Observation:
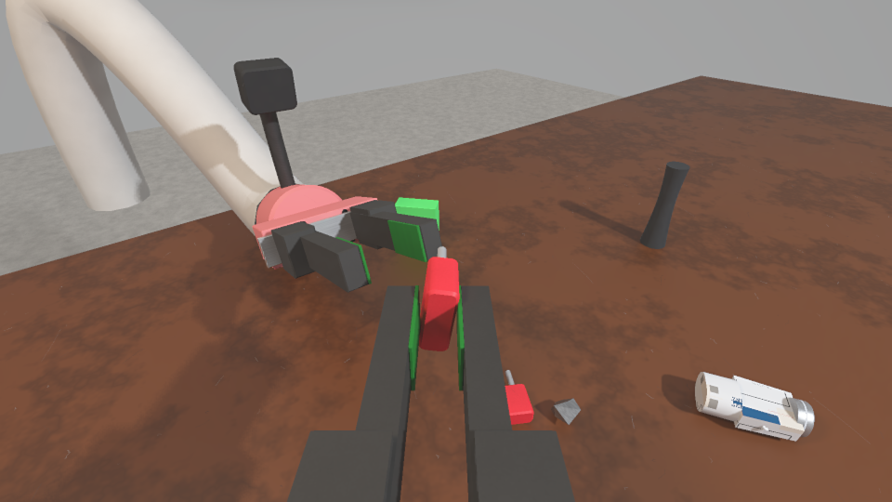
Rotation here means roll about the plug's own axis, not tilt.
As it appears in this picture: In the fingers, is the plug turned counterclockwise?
No
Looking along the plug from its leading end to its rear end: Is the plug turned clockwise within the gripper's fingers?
No
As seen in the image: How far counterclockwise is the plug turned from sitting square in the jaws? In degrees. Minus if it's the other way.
-8
